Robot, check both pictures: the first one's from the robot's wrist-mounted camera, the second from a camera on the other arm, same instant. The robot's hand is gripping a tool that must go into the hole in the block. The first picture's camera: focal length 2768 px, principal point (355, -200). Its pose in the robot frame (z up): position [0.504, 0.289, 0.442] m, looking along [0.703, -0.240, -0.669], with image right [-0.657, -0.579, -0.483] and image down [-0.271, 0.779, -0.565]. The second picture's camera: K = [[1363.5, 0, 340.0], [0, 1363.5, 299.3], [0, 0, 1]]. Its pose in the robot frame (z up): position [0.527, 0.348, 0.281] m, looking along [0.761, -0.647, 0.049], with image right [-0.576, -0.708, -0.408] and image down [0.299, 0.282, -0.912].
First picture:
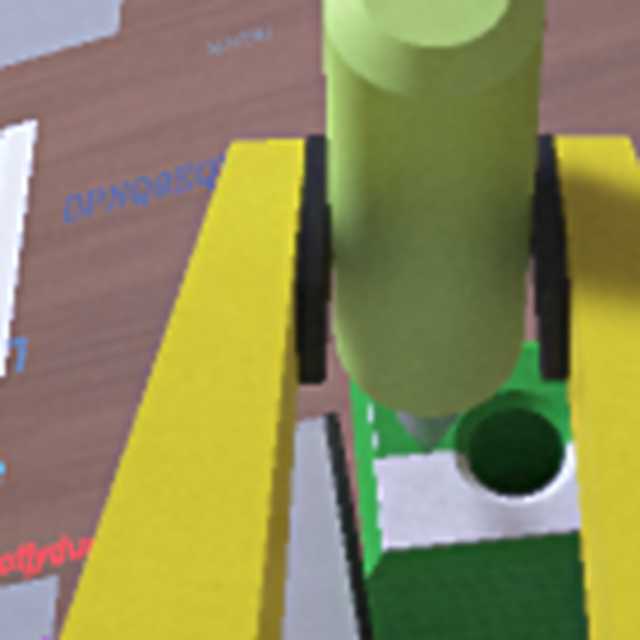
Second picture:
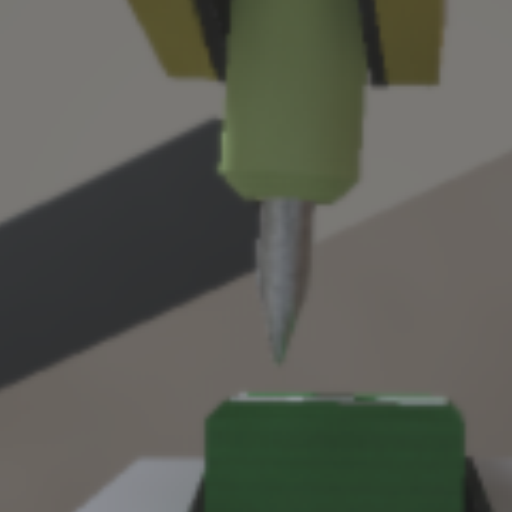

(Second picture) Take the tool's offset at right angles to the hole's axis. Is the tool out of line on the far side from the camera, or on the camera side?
On the camera side, 0.8 mm.

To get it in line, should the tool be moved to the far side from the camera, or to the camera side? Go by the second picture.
To the far side from the camera, 0.8 mm.

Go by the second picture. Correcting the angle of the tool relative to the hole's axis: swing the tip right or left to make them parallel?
Right

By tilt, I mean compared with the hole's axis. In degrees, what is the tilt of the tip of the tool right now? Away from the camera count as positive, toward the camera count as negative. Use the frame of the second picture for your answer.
+3°

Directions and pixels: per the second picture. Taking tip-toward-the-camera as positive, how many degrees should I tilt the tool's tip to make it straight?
3 degrees

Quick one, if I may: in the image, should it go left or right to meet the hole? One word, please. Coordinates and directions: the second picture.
right

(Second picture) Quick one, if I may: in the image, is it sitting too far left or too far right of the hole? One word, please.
left

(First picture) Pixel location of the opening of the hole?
(515, 446)

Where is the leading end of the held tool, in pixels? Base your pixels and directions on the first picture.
(427, 451)

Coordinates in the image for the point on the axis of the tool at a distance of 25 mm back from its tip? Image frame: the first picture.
(430, 263)

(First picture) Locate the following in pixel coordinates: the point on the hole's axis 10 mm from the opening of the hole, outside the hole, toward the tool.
(511, 371)

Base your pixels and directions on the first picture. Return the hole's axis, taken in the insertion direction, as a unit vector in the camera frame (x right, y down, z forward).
[0.07, 0.68, 0.73]

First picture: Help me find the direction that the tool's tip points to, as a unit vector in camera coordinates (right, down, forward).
[0.01, 0.65, 0.76]

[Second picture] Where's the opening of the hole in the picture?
(348, 397)

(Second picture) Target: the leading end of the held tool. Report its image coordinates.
(277, 364)

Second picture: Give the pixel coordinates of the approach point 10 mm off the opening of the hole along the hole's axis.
(350, 286)

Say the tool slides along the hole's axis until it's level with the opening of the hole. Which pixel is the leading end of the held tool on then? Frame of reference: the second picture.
(277, 396)

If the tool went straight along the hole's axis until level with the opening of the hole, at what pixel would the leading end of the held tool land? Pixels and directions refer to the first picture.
(429, 472)

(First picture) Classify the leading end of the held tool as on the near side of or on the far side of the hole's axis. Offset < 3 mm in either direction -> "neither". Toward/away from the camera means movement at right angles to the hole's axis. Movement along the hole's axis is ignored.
neither

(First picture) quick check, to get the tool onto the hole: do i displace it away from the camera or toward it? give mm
away from the camera, 1.6 mm

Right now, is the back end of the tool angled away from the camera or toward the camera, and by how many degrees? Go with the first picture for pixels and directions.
Toward the camera, 2 degrees

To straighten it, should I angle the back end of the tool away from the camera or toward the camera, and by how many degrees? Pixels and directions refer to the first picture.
Away from the camera, 2 degrees
